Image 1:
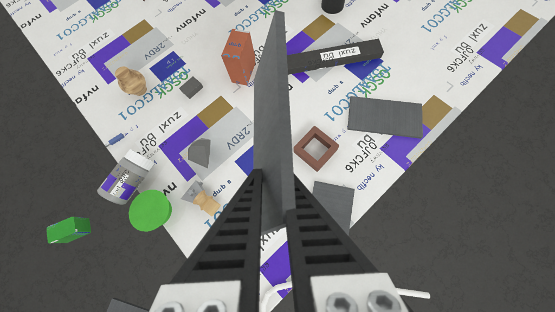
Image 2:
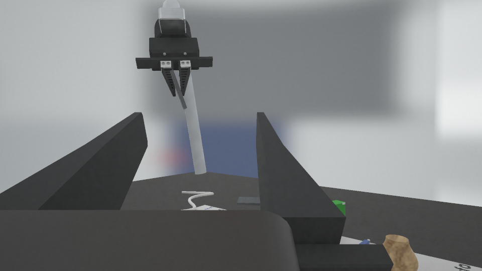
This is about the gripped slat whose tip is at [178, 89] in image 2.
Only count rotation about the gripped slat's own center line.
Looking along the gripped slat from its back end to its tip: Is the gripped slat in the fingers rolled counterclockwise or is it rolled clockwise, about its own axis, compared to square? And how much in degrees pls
16° clockwise
